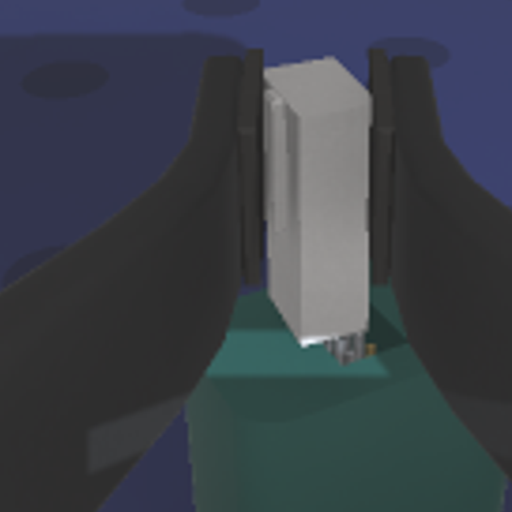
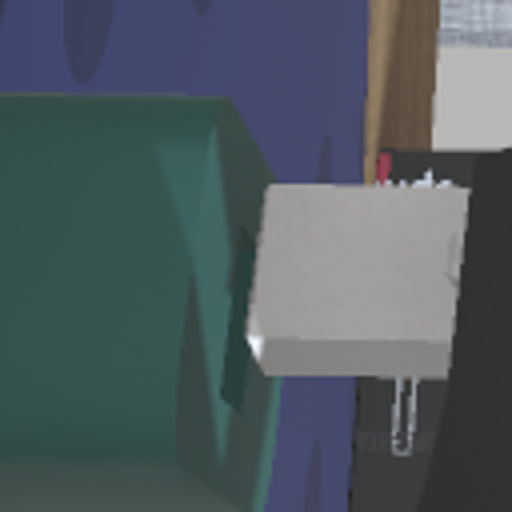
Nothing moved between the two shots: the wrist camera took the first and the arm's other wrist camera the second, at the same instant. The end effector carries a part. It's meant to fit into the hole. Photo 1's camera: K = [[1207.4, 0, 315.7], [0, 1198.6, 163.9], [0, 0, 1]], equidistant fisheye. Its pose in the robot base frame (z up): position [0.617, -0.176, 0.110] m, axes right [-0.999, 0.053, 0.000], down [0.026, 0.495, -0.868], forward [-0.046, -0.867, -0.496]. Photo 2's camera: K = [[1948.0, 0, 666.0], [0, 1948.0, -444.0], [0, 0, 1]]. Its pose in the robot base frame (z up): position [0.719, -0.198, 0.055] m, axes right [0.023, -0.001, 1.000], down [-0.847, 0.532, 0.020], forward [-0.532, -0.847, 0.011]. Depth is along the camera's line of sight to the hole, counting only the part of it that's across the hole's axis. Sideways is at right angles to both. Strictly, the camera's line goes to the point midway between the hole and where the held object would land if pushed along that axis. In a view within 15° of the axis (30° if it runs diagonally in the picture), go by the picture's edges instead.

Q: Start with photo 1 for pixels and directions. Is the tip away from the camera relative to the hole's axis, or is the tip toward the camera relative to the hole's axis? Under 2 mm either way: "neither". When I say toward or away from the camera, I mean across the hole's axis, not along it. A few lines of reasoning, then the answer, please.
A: Photo 1: tip at (317, 314), hole at (351, 327)
Photo 2: tip at (262, 279), hole at (241, 320)
Let g be the gap along the axis, d the offset away from photo 1's camera, and s the offset to the right in photo 1
s ≈ -3.7 mm
In photo 1 it looks 1.4 mm out along the axis: 0.79 g + 0.61 d + 0.01 s = 1.4
In photo 2 it looks -2.5 mm across the axis (down is positive): -0.76 d + 0.65 s = -2.5
Solving: g = 1.7 mm, d = 0.1 mm
=> neither

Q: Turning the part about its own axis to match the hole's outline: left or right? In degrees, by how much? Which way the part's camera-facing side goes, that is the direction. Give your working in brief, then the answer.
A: Across its tip, its midline runs from (284, 322) to (349, 306)
Matched to the hole, that would run from (286, 324) to (347, 304)
So it's rolled about 7° left
=> Right, 7 degrees

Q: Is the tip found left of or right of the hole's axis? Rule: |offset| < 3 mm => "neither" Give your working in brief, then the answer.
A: Tip at (317, 314), hole at (351, 327)
Gap along the axis ≈ 1.6 mm
Pushed straight in, it lands at (317, 326)
Its miss has a component of 33.8 px left
Scale that way ≈ 9.23 px/mm
Offset = 33.8 / 9.23 = 3.7 mm
=> Left

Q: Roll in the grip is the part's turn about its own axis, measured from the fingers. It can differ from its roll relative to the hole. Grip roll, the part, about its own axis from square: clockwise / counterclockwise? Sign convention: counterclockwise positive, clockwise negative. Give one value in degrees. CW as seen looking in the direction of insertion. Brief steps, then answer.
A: Across its tip, its midline runs from (284, 322) to (349, 306)
Square in the fingers, that would run from (282, 314) to (352, 314)
So it's rolled about 22° counterclockwise
=> 22

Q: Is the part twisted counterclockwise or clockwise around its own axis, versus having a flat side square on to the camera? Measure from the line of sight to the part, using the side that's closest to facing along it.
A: Counterclockwise
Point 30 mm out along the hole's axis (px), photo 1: (356, 78)
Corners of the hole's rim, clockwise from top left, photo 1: (294, 313), (359, 292), (409, 342), (342, 365)
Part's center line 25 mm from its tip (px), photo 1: (317, 108)
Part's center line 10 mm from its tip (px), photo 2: (416, 281)
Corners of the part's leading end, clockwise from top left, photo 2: (265, 183), (280, 226), (260, 375), (243, 338)
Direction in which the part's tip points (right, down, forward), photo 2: [-1.00, -0.02, -0.01]
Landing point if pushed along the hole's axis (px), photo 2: (237, 279)

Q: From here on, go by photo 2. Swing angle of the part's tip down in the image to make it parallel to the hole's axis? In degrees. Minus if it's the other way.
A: 0
